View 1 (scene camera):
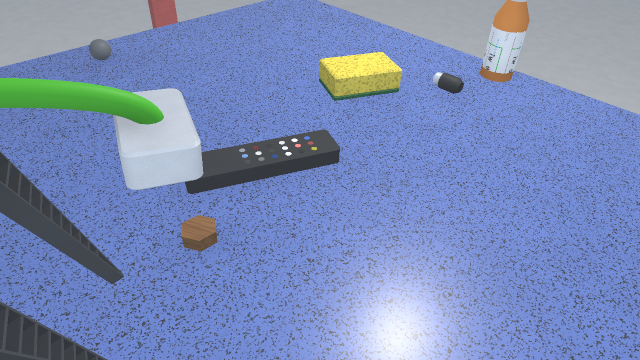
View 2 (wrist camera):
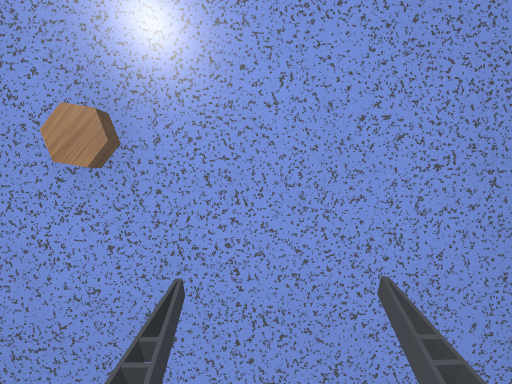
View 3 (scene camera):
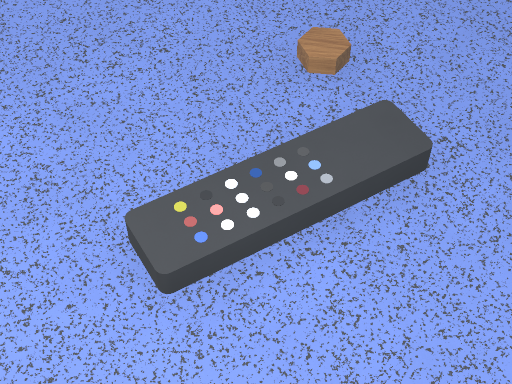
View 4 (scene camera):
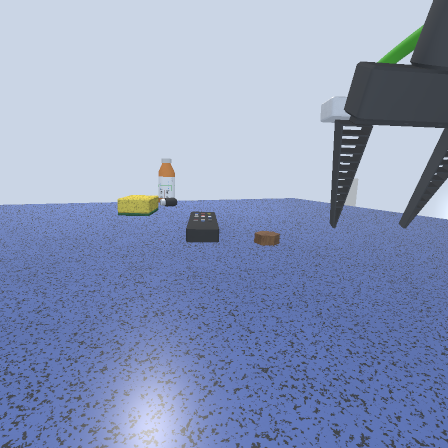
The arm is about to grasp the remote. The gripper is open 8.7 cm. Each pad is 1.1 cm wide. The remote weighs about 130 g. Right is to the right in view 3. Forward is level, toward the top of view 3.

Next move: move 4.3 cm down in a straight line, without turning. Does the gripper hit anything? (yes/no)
yes
